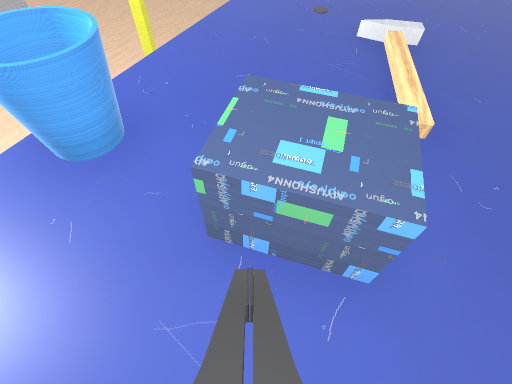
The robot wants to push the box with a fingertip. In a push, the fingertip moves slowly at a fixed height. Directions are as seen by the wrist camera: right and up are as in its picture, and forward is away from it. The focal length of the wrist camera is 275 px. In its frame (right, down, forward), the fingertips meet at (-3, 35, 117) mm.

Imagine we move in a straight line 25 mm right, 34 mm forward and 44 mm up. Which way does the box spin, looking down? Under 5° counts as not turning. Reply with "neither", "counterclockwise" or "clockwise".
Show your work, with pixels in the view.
The push goes from (249, 275) to (297, 176).
In the view, it goes mostly up.
The center of mass is at (305, 175). Projected to the push's height, it's at (310, 155).
The push's line passes through the center of mass.
Pushing up, through the center of mass, slides it with almost no turn.
Answer: neither
